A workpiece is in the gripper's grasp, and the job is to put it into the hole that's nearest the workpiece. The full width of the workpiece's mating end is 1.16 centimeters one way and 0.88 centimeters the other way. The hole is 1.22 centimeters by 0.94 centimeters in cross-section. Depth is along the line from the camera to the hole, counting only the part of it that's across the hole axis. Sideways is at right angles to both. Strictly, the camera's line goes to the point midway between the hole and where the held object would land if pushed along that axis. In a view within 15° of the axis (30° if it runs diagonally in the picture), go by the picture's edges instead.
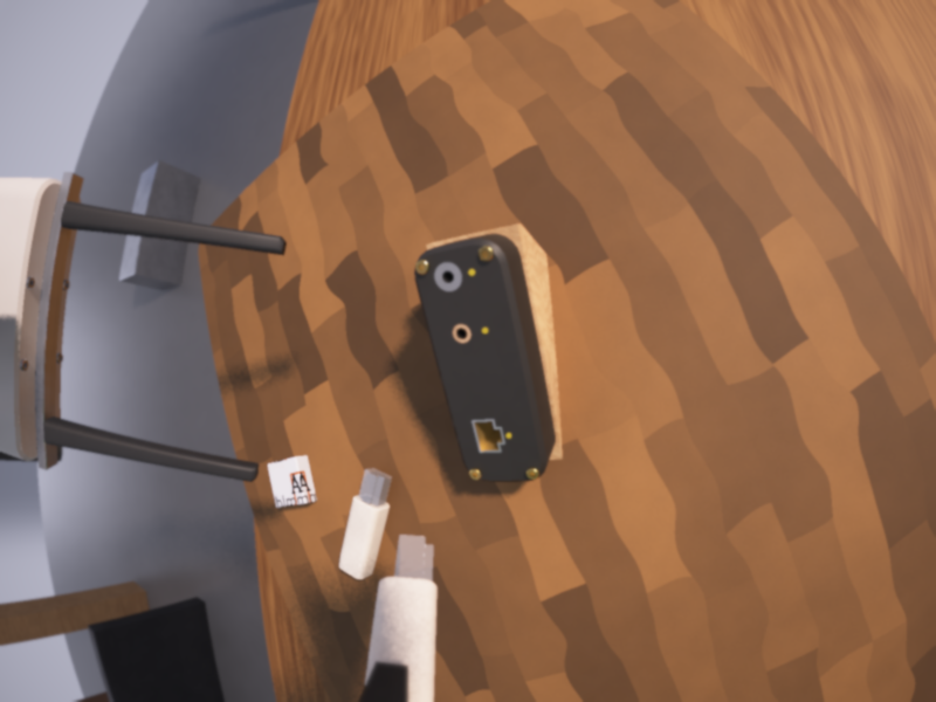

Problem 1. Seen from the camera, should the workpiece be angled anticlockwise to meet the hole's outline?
Yes
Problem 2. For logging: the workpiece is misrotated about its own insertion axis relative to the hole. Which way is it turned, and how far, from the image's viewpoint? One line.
clockwise 19.5 degrees
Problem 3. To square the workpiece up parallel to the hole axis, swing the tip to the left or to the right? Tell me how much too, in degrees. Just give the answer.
Right, 21.2°
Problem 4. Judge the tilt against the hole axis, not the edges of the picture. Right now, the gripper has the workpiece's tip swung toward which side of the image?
Left
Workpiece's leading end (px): (412, 548)
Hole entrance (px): (486, 436)
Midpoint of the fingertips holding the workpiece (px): (393, 693)
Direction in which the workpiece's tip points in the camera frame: [-0.02, -0.42, 0.91]
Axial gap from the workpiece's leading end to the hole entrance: 61.3 mm
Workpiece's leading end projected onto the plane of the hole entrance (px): (486, 436)
